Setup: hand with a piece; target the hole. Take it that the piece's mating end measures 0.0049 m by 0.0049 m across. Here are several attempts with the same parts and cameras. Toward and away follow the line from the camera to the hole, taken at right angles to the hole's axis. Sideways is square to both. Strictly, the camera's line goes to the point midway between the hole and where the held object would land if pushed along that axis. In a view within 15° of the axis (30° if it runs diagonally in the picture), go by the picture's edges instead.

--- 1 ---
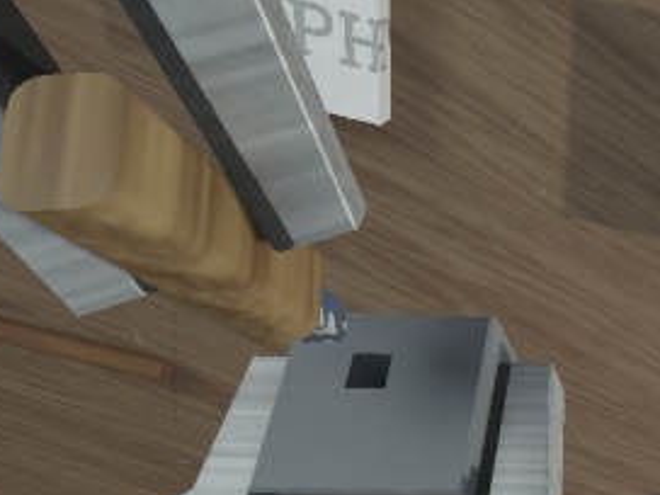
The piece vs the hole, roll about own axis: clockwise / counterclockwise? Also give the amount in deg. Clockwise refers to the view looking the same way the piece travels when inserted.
5.8 degrees counterclockwise
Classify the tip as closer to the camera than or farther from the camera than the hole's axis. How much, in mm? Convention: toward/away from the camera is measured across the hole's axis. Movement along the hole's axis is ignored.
0 mm
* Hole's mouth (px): x=368, y=370
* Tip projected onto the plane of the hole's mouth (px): x=369, y=369

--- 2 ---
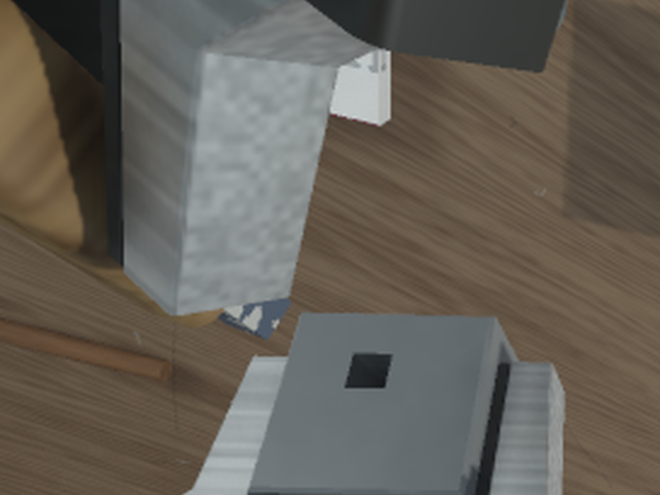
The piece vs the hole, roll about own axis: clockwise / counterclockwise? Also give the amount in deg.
20.0 degrees clockwise
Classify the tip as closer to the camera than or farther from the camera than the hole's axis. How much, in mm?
3 mm closer
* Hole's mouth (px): x=368, y=370
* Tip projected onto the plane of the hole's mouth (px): x=358, y=405

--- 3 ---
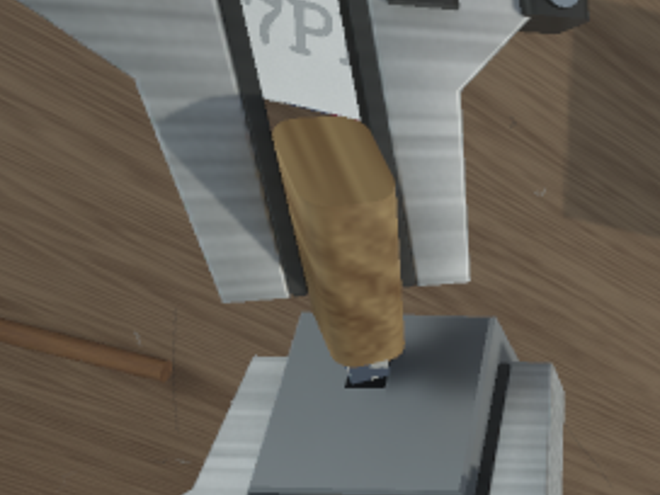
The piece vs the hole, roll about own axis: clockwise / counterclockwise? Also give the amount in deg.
31.0 degrees counterclockwise
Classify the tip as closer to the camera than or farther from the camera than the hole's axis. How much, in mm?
0 mm
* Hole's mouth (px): x=368, y=370
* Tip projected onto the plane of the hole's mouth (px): x=368, y=370

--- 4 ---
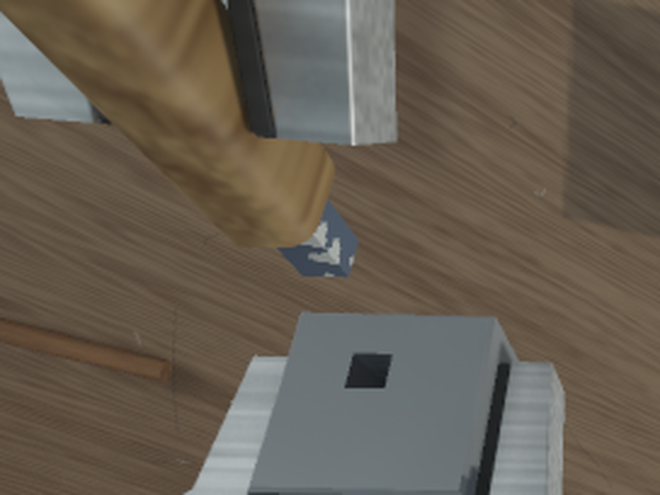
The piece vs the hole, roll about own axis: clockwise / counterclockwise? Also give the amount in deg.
0.0 degrees
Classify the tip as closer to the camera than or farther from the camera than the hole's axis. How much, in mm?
5 mm closer
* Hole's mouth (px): x=368, y=370
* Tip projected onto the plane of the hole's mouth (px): x=422, y=371

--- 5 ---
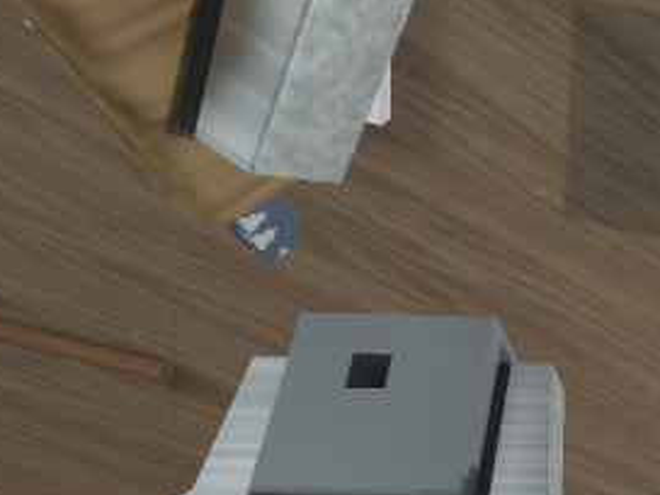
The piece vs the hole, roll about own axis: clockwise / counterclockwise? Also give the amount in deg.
34.1 degrees clockwise
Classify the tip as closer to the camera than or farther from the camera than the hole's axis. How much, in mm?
2 mm farther
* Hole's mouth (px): x=368, y=370
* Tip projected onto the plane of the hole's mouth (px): x=374, y=354

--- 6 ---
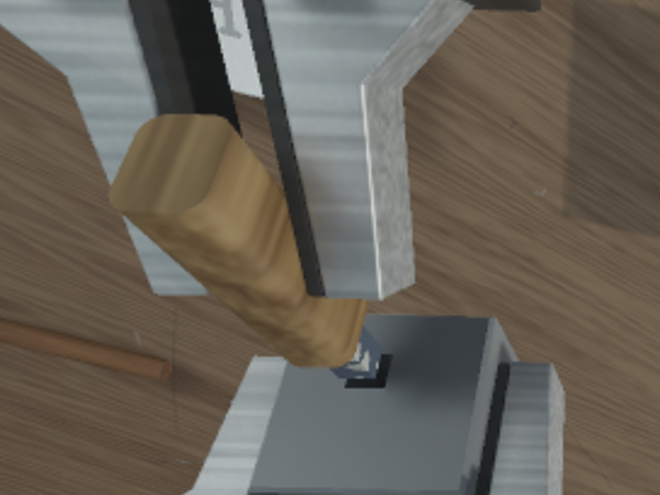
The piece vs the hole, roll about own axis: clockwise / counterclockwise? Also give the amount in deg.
0.0 degrees
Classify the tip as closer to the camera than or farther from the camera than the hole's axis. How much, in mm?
0 mm
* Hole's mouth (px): x=368, y=370
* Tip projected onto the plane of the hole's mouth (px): x=369, y=372

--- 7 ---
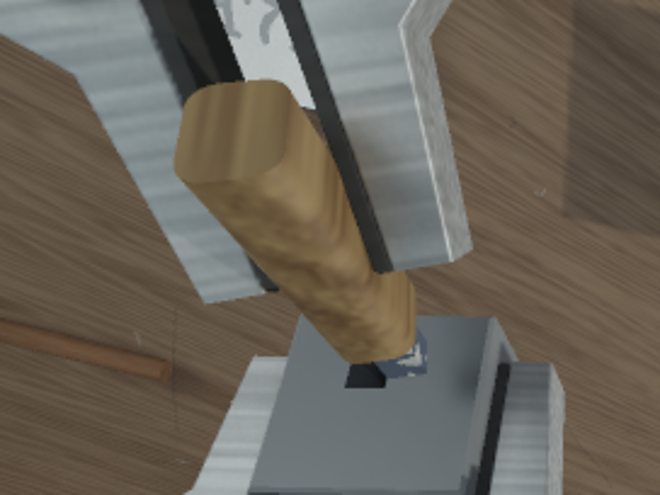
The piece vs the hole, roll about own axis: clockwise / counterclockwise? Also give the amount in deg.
11.5 degrees counterclockwise
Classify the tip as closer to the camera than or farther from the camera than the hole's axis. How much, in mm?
8 mm closer
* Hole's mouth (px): x=368, y=370
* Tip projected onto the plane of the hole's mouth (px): x=430, y=387

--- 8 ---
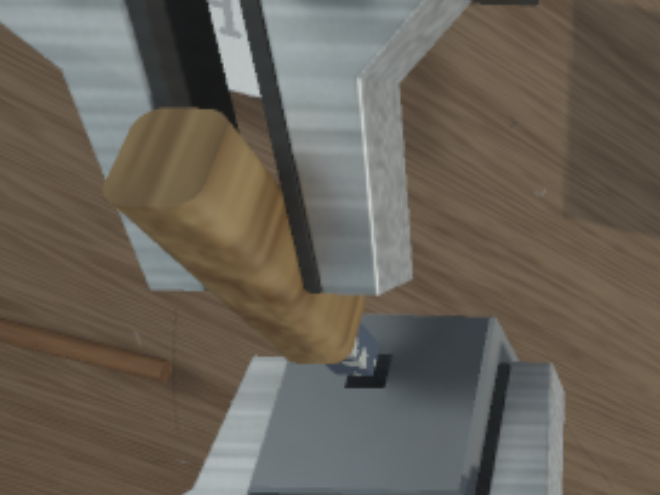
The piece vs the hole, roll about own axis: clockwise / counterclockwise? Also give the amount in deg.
0.0 degrees
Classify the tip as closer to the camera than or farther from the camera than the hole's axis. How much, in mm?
0 mm
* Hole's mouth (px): x=368, y=370
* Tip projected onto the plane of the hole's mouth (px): x=368, y=370
